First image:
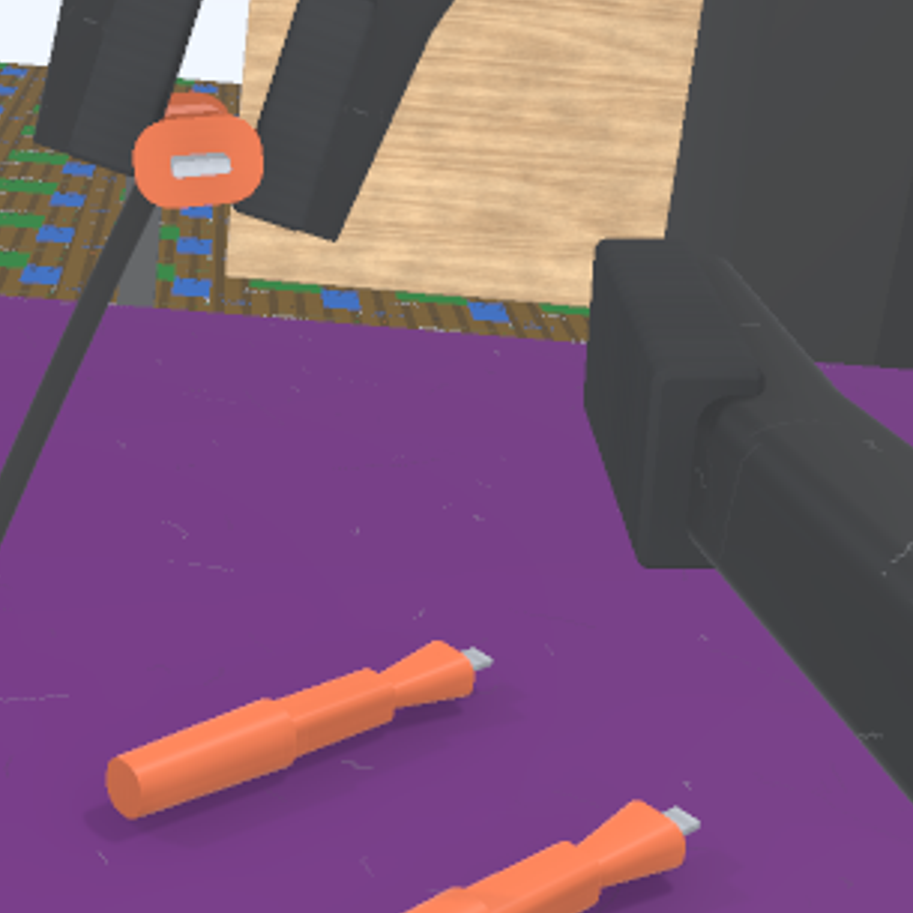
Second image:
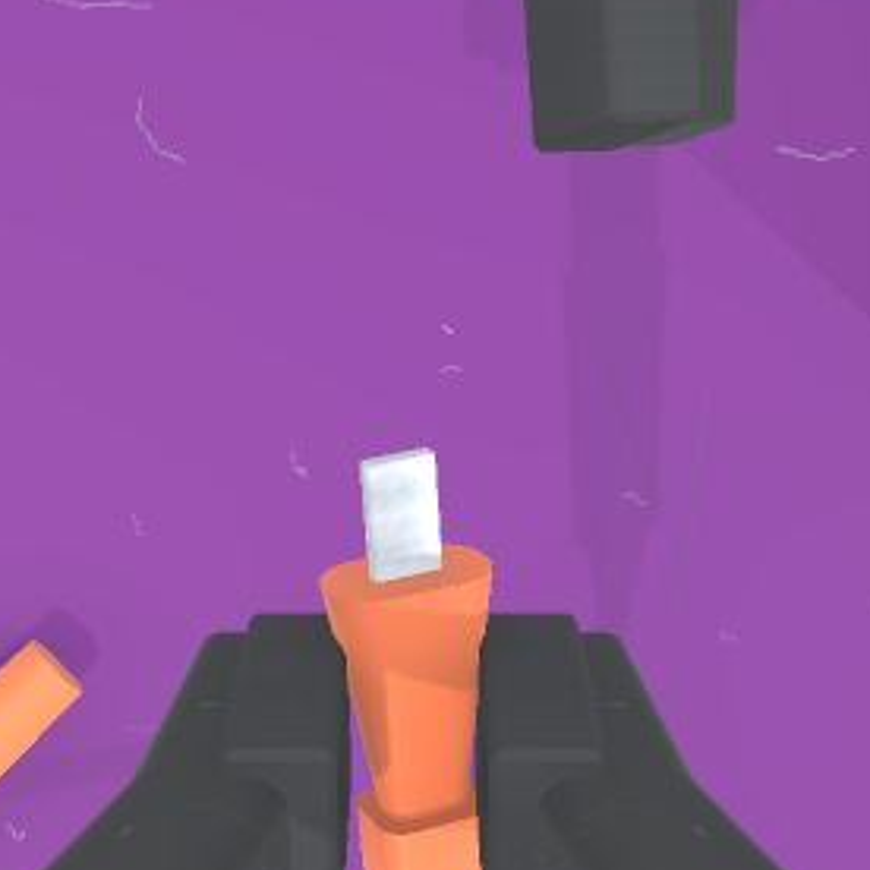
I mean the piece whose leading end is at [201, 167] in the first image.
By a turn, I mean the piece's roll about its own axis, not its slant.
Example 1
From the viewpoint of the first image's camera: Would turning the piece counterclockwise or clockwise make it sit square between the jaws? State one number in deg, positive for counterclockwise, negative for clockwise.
-23

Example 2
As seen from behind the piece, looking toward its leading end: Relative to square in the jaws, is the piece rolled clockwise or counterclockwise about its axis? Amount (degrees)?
clockwise, 23°

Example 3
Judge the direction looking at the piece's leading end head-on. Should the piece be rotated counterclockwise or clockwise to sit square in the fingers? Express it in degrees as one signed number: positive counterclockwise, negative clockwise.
-23

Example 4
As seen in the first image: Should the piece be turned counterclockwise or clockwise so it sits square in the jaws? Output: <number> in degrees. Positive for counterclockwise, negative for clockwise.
-23
